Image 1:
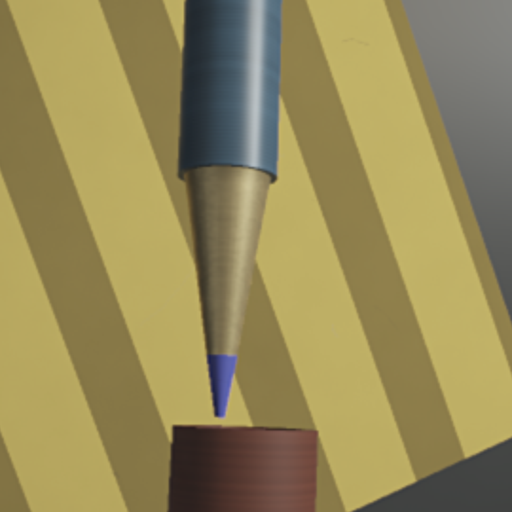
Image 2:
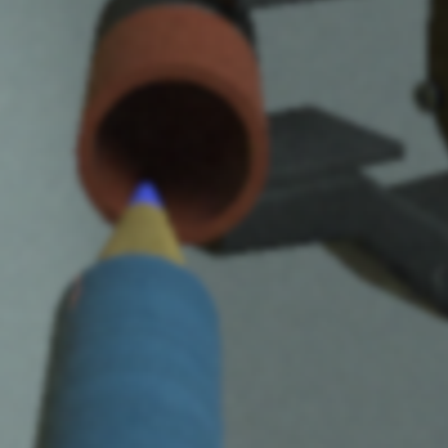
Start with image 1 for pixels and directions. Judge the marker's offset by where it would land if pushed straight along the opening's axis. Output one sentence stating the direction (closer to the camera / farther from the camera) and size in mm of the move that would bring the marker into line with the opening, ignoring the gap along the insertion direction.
Move it 3 mm closer to the camera.
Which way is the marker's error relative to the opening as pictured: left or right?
Left
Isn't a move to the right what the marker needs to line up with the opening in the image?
Yes
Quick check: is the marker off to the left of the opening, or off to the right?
It's off to the left.
